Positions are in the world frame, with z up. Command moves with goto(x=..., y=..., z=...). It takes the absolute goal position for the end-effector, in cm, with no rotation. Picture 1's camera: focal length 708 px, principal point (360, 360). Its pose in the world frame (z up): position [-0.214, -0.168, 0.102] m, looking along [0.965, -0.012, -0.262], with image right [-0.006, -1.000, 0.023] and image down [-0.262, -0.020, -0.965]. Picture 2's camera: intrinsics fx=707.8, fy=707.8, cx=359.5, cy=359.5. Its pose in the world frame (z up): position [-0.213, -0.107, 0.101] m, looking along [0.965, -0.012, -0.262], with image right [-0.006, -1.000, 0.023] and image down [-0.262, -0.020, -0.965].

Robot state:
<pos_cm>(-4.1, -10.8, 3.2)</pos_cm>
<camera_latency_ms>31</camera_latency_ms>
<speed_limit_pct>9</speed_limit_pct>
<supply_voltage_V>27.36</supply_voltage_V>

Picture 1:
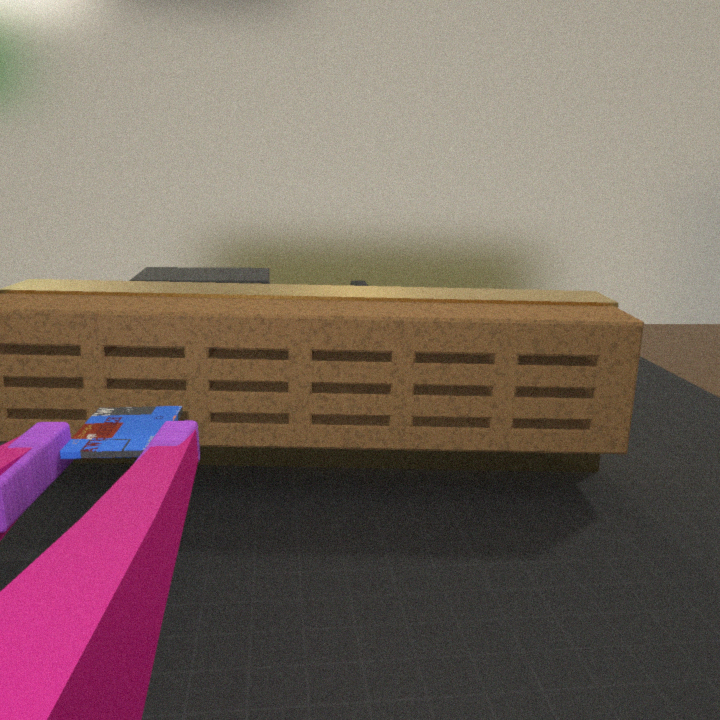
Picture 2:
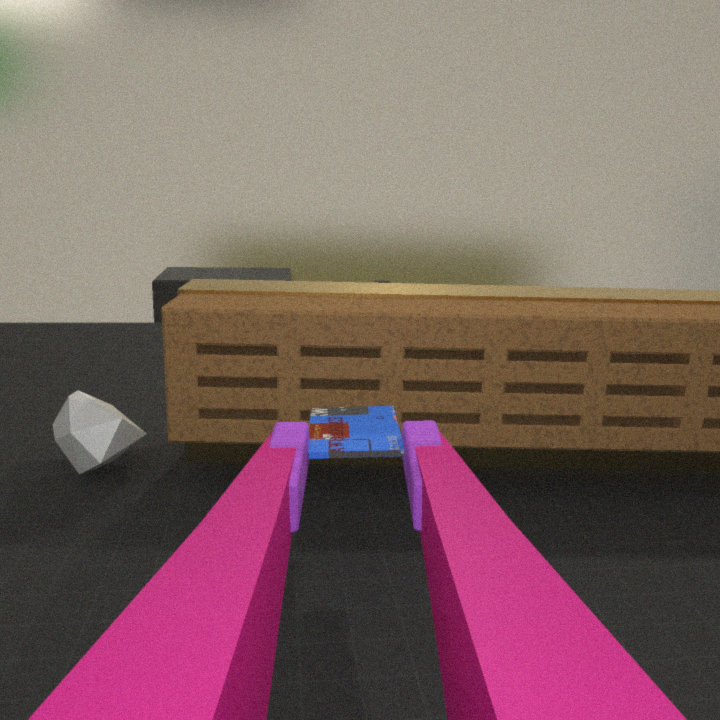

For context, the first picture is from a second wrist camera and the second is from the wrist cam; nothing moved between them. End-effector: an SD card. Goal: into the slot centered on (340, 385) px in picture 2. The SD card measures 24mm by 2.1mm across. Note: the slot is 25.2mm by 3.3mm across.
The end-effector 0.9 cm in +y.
goto(x=-4.1, y=-9.9, z=3.2)
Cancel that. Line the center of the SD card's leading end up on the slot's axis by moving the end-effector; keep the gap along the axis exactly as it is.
goto(x=-4.1, y=-10.4, z=3.4)
